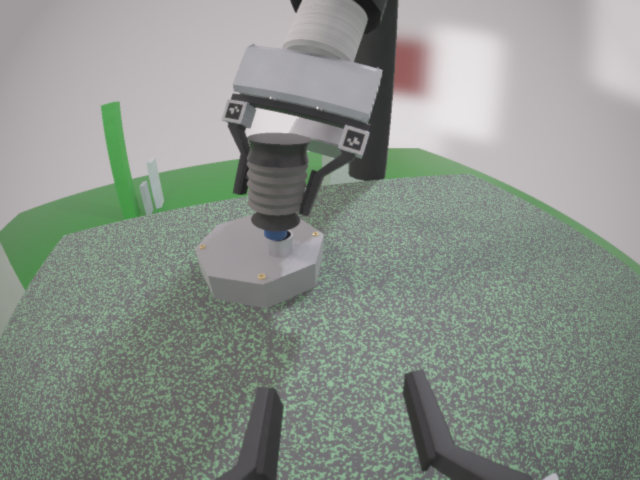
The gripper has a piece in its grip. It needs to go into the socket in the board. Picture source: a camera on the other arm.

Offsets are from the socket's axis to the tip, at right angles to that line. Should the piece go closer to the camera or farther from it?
Farther
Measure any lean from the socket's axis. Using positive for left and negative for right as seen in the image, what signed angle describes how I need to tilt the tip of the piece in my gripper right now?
-5°
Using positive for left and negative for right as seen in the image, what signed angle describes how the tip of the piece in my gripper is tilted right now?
5°
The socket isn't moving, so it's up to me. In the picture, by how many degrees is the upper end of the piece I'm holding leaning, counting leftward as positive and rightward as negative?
-5°
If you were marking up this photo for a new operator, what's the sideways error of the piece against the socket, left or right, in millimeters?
Left, 3.2 mm
